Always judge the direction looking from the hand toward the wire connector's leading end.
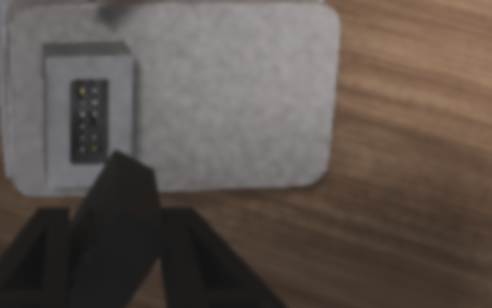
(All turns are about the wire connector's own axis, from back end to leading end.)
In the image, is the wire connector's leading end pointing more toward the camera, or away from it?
Away
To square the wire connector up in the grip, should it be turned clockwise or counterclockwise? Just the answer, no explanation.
Counterclockwise
